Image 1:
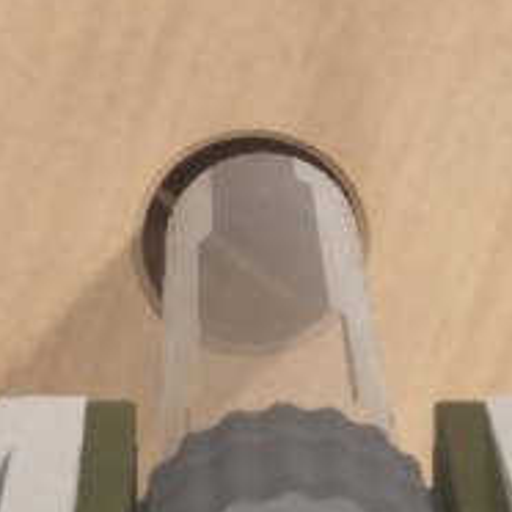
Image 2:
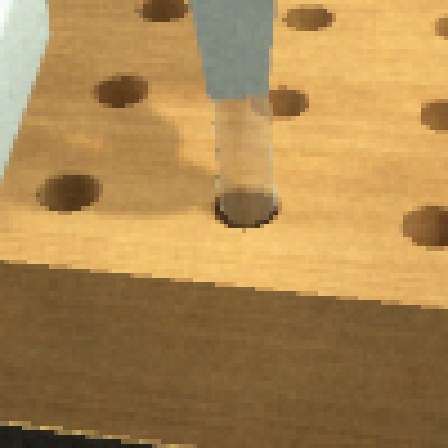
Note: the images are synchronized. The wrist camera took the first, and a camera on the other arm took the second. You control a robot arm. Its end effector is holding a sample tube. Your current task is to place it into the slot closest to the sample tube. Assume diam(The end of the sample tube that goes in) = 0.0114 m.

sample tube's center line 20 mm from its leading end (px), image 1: (271, 361)
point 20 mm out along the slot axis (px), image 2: (240, 126)
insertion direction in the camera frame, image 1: [0.00, -0.39, 0.92]
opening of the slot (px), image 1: (250, 245)
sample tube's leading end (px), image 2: (248, 208)
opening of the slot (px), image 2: (246, 206)
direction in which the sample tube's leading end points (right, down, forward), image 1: [-0.01, -0.39, 0.92]
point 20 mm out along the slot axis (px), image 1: (255, 364)
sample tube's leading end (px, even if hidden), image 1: (261, 241)
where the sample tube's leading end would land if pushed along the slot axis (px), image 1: (261, 240)
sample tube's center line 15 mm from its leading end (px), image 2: (243, 148)
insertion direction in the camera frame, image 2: [0.06, 0.88, 0.47]
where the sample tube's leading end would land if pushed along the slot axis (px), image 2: (248, 208)
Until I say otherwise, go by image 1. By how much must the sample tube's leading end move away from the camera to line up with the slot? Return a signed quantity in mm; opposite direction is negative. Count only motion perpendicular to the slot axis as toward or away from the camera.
0.3
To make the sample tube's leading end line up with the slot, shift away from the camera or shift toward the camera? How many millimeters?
0.3 mm away
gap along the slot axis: 0.2 mm
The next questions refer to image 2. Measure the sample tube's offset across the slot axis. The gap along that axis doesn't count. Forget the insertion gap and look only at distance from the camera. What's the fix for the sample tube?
Move it away from the camera.
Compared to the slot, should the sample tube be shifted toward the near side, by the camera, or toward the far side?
Toward the far side, 0.6 mm.
